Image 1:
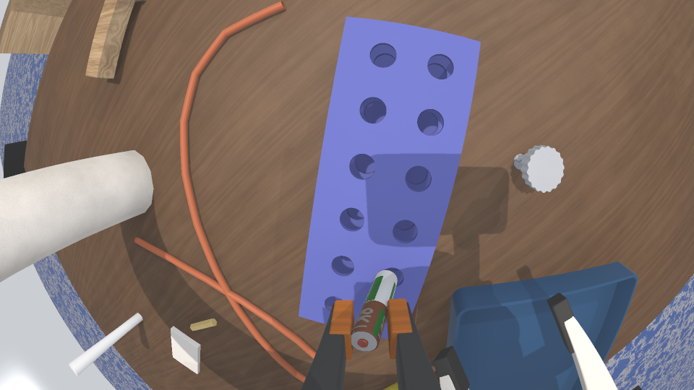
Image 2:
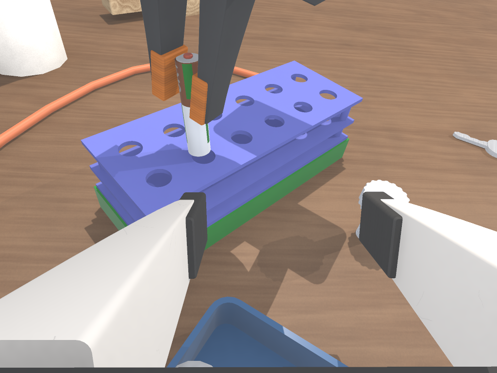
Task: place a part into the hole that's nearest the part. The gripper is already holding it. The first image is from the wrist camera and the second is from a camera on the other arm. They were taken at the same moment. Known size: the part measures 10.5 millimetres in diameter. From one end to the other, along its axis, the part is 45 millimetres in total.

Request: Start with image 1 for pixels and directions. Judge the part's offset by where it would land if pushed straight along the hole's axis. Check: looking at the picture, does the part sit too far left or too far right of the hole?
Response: Too far left
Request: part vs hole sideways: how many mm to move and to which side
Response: 2.6 mm, right
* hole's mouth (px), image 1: [392, 277]
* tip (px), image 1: [386, 279]
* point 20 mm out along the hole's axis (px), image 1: [390, 301]
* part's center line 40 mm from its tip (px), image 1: [366, 334]
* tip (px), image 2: [199, 150]
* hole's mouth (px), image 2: [203, 155]
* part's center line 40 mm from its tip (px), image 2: [189, 67]
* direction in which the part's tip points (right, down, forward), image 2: [0.00, 0.74, 0.67]
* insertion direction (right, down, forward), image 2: [-0.10, 0.69, 0.72]
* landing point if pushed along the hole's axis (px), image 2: [199, 153]
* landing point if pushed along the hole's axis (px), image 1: [386, 277]
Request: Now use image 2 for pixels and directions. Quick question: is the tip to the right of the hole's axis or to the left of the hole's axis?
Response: left
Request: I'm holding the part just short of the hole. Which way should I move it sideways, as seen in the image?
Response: Right.
